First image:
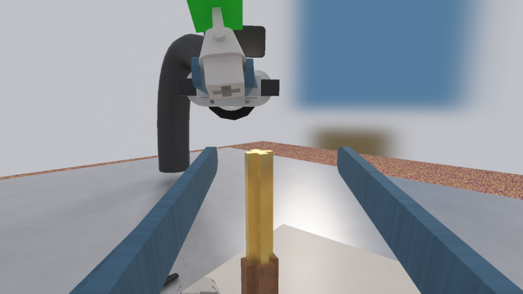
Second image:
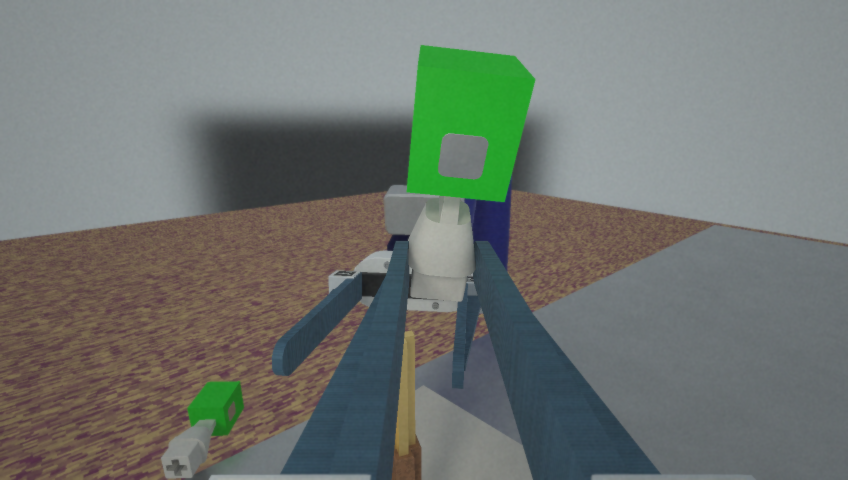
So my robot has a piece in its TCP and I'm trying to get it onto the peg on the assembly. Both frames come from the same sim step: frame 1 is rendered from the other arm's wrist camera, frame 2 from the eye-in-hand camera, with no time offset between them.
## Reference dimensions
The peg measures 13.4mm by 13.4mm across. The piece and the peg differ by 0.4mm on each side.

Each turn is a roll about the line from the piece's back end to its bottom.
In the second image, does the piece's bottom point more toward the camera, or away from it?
away
